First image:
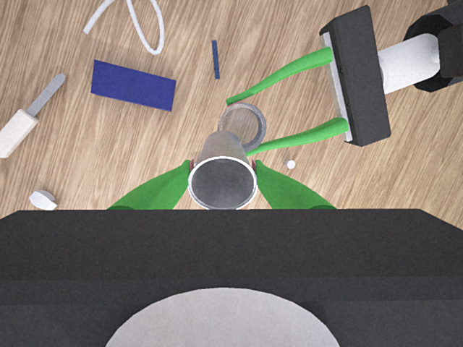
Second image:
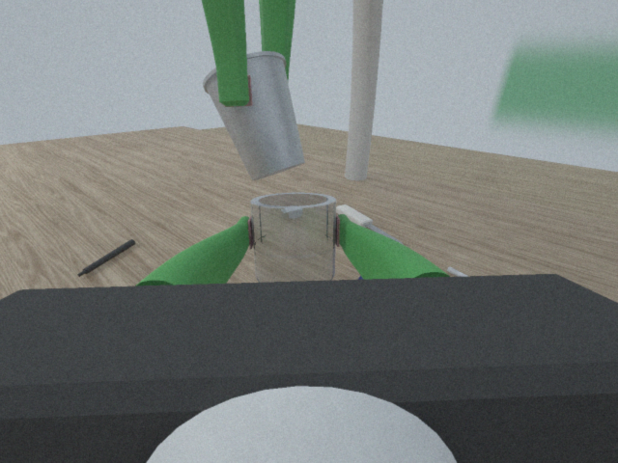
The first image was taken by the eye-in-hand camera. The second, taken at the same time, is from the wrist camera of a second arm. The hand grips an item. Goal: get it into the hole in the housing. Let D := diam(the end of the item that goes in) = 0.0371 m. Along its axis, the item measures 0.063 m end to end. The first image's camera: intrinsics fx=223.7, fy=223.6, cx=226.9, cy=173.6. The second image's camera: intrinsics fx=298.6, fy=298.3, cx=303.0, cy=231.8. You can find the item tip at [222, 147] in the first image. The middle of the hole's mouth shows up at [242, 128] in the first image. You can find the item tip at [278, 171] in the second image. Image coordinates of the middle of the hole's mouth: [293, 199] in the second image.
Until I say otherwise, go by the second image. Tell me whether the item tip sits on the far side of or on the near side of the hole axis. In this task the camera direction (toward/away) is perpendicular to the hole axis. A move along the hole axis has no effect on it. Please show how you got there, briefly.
Tip at [278, 171], hole at [293, 199]
Gap along the axis ≈ 14.0 mm
Pushed straight in, it lands at [279, 192]
Its miss has a component of 6.8 px to the far side
Scale that way ≈ 0.27 px/mm
Offset = 6.8 / 0.27 = 25.2 mm
Answer: Far side
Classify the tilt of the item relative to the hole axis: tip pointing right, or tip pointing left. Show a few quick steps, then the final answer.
Tip at [278, 171]
50 mm back along its center line: [252, 95]
If it were straight, that would be at [275, 89]
The difference has a component of 24.4 px left
At about 1.61 px/mm, that's 24.4 / 1.61 = 15.2 mm
Its back end leans asin(15.2 / 50) = 18° that way, so its tip points right
Answer: Right
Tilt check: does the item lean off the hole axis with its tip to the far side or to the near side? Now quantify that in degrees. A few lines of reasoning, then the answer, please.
If it were straight, the item would be seen about 85° from end-on
It's seen about 93° from end-on
Its back end leans 93 - 85 = 8° to the far side, so its tip points to the near side
Answer: 8 degrees to the near side
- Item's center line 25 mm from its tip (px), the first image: [222, 160]
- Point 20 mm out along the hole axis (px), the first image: [243, 130]
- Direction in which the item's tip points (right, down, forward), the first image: [-0.02, -0.57, 0.82]
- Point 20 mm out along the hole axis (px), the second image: [292, 165]
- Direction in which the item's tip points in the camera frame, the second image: [0.32, 0.93, 0.17]
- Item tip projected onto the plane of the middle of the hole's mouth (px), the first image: [222, 145]
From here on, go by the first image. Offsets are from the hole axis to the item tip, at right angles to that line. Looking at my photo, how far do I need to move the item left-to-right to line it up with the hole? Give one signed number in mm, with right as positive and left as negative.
+20.3 mm
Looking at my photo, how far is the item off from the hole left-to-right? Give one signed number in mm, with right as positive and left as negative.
-20.3 mm
